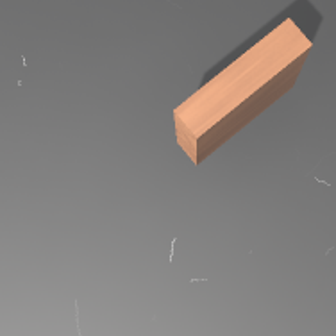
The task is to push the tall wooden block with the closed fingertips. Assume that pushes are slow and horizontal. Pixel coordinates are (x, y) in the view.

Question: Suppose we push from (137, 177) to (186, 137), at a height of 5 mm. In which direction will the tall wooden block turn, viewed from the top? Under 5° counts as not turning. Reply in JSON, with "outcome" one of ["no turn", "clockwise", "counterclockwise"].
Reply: {"outcome": "no turn"}
